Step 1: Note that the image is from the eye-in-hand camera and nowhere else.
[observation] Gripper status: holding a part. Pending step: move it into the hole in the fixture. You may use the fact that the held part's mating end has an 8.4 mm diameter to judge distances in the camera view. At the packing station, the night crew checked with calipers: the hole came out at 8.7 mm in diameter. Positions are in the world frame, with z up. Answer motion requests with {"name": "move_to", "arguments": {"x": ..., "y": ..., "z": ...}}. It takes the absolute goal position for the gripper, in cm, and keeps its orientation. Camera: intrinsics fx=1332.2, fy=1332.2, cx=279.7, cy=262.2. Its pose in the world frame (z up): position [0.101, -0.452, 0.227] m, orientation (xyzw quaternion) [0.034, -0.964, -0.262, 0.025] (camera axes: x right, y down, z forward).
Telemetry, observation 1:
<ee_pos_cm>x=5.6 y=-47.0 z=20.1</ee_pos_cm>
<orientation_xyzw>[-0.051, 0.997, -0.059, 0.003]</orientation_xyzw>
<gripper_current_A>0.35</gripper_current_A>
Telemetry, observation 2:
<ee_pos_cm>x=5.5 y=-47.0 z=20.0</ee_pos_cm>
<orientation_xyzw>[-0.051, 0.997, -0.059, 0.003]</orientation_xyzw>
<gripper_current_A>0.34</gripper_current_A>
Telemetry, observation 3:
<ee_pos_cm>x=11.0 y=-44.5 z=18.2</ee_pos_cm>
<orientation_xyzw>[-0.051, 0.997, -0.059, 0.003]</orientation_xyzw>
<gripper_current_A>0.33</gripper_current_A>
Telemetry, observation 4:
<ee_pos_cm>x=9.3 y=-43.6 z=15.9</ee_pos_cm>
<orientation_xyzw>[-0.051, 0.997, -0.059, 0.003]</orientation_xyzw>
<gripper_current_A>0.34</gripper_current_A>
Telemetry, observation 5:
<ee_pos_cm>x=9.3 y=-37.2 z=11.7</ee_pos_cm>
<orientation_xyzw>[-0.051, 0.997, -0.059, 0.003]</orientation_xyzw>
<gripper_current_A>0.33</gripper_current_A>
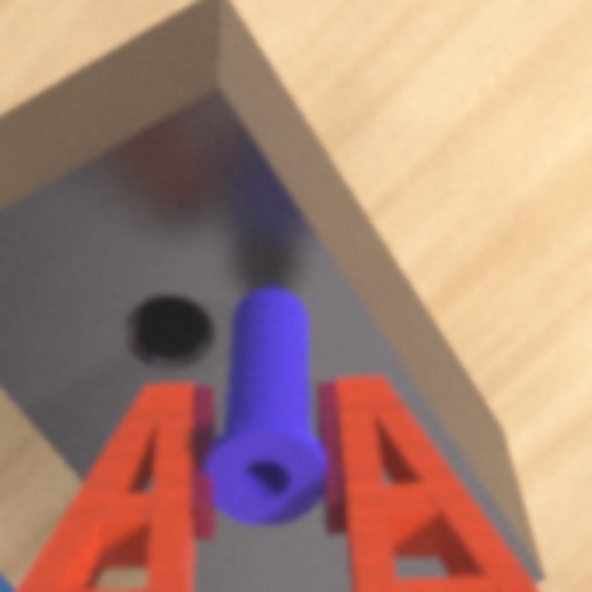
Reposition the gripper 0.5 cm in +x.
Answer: {"name": "move_to", "arguments": {"x": 9.8, "y": -37.2, "z": 11.7}}
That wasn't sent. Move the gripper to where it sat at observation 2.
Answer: {"name": "move_to", "arguments": {"x": 5.5, "y": -47.0, "z": 20.0}}
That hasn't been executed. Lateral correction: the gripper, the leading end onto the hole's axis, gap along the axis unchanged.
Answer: {"name": "move_to", "arguments": {"x": 10.4, "y": -36.6, "z": 11.7}}
